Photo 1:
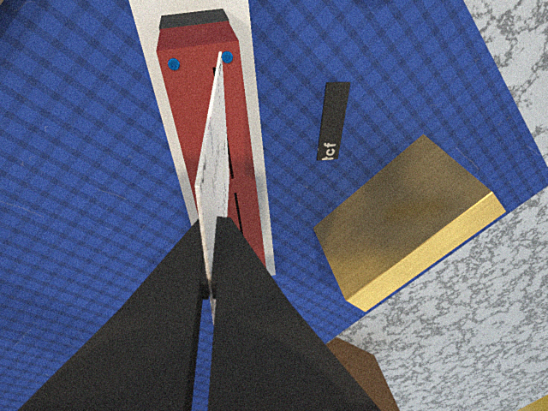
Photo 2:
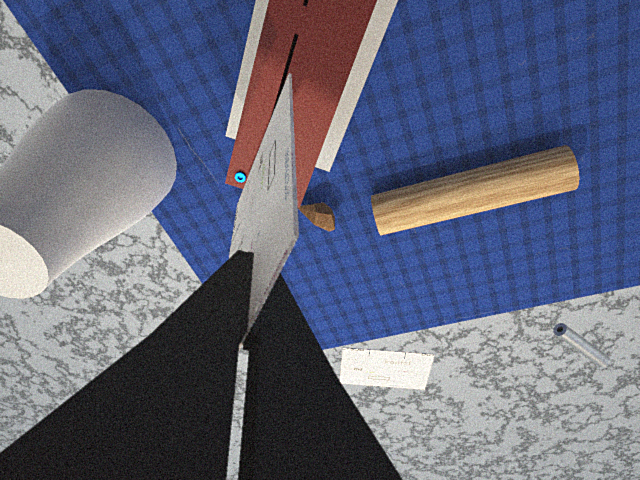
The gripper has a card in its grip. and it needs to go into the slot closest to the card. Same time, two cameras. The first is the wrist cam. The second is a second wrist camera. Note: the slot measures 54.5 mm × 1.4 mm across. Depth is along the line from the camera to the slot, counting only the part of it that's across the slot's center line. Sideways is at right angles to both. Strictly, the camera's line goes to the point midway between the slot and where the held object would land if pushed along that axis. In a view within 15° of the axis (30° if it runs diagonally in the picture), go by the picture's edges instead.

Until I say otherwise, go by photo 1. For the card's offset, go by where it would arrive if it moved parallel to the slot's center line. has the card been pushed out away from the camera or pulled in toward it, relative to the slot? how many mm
pulled in toward the camera, 9.0 mm

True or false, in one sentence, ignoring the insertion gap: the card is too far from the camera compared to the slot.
False, it is not too far from the camera.

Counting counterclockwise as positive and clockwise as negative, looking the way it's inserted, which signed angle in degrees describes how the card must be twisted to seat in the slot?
5°

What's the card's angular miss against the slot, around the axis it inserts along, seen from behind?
5 degrees clockwise

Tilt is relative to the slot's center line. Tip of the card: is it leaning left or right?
Right.
